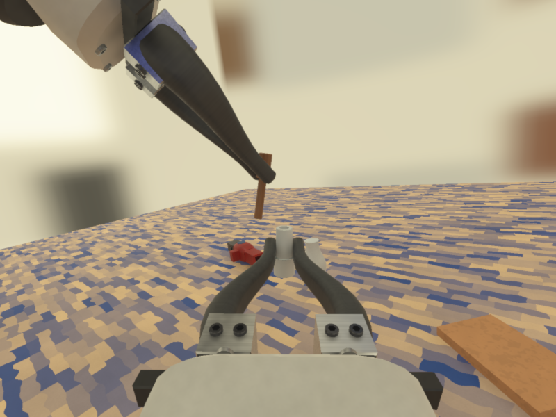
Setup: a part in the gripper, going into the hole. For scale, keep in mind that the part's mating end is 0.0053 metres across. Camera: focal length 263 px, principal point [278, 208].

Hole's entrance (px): [284, 227]
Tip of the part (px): [258, 218]
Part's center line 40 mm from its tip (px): [265, 157]
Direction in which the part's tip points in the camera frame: [-0.13, 0.97, 0.21]
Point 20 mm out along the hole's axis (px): [284, 195]
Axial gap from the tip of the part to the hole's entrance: 2.6 mm
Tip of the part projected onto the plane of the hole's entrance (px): [258, 221]

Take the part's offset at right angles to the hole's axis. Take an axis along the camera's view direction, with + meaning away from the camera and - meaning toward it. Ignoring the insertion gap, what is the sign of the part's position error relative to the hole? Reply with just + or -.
+

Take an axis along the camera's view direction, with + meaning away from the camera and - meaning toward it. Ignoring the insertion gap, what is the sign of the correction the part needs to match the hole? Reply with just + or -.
-

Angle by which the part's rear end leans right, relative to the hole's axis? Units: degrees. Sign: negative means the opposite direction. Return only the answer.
8
